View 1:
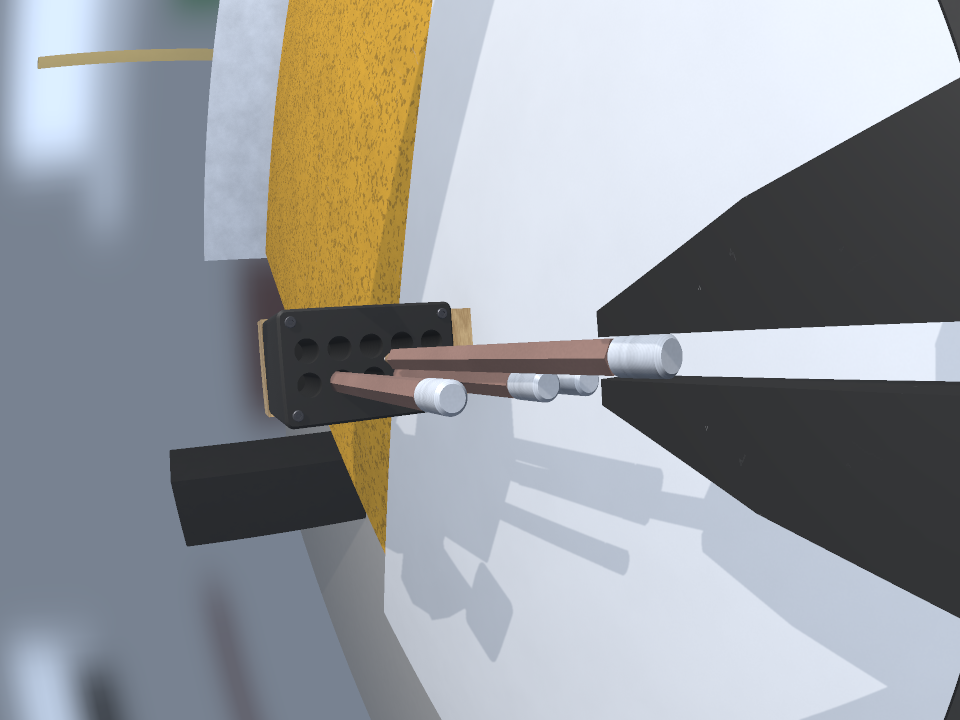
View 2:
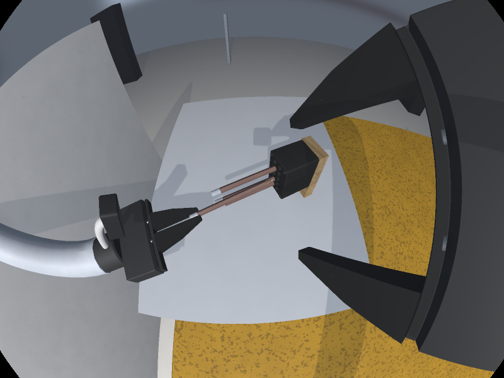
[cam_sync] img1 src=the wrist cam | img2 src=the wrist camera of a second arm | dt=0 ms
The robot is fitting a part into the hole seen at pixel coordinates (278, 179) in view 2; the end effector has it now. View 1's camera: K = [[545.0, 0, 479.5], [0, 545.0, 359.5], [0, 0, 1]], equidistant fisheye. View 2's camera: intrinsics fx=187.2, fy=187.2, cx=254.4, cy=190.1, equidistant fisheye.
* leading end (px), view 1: (384, 358)
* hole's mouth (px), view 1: (371, 346)
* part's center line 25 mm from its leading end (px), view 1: (409, 358)
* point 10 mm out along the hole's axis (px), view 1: (378, 345)
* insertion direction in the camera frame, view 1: [-0.48, 0.00, 0.88]
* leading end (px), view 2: (273, 179)
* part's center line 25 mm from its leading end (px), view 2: (259, 186)
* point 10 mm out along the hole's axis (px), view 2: (273, 182)
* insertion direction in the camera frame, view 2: [0.90, -0.39, 0.22]
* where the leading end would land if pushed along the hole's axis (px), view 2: (276, 178)
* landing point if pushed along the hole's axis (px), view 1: (379, 359)

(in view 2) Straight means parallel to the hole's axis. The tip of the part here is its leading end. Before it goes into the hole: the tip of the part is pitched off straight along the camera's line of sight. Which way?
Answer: Toward the lens

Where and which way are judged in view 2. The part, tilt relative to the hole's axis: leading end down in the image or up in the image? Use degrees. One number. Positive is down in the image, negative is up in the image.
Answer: -1

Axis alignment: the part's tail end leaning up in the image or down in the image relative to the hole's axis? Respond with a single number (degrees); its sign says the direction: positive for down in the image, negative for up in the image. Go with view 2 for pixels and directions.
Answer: 1

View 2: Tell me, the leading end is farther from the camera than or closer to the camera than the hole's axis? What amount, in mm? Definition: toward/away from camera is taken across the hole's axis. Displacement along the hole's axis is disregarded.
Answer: 5.8 mm farther

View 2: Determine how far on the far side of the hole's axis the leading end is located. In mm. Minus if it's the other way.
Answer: 5.8

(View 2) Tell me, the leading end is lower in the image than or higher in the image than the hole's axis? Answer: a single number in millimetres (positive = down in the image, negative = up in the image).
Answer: -3.5

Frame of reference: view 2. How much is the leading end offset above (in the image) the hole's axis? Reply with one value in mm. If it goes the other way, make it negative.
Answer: 3.5
